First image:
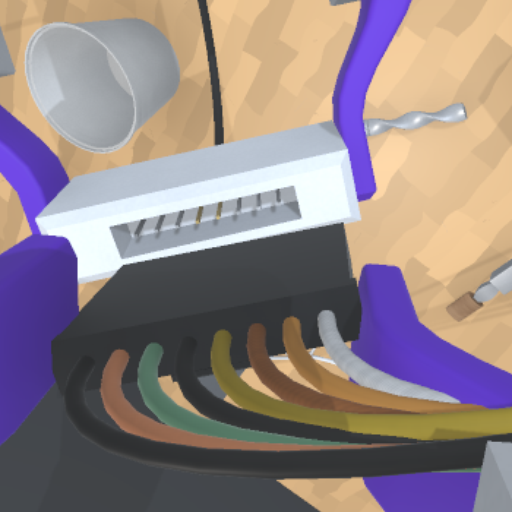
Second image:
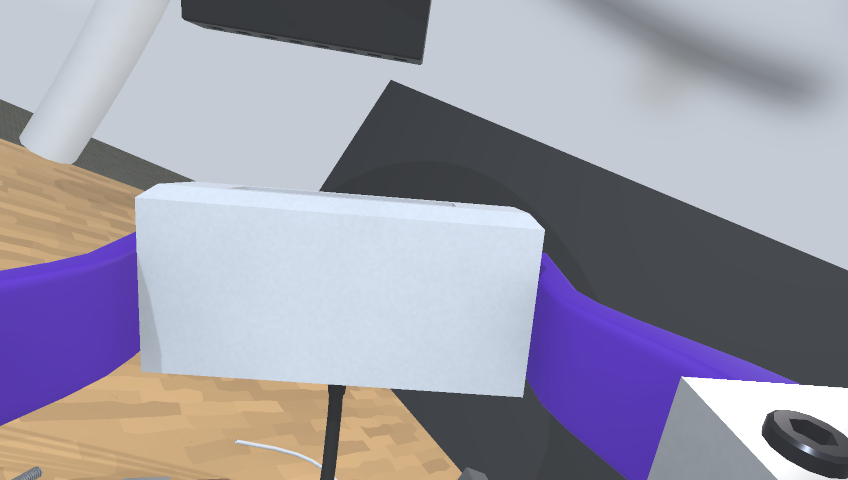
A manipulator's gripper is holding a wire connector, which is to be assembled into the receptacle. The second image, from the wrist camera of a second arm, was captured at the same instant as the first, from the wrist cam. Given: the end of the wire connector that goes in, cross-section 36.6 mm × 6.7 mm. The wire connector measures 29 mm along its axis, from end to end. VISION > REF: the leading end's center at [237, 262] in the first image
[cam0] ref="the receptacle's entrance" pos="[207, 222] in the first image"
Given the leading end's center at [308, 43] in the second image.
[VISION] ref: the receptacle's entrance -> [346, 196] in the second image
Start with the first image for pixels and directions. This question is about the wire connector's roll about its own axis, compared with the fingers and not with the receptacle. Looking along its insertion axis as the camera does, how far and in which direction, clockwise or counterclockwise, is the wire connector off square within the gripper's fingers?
It's 16.8° counterclockwise off square in the fingers.

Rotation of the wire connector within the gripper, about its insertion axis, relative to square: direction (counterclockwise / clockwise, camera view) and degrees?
counterclockwise, 16.8°

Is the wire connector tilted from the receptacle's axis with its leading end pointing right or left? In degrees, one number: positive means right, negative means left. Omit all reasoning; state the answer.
6.5

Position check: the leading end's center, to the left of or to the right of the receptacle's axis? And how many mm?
right, 6.4 mm

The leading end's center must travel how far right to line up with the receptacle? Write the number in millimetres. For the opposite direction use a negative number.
-6.4

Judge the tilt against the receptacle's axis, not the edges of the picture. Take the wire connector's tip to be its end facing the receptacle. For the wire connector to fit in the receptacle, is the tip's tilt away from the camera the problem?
Yes

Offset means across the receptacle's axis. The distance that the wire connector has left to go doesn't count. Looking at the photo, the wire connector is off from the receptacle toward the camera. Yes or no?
Yes
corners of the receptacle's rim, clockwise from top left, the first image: [108, 226], [294, 185], [301, 218], [121, 259]
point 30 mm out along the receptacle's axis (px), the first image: [192, 291]
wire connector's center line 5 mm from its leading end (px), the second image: [311, 9]
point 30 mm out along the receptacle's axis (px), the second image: [355, 7]
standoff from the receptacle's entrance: 23.8 mm
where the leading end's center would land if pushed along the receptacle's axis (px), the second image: [304, 192]
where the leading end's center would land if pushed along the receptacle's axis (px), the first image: [241, 212]
